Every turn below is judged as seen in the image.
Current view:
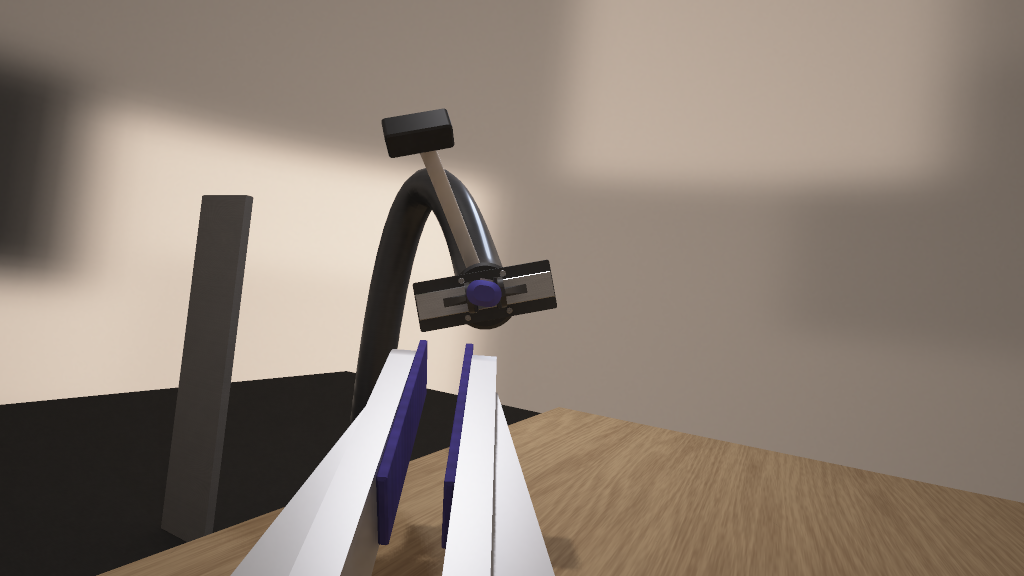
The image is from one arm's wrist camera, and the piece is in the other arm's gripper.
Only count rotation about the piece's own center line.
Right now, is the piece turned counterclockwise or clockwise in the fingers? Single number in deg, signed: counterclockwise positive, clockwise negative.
-20
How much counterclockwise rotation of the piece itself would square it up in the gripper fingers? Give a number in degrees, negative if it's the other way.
+20
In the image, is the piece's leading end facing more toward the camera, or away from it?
toward
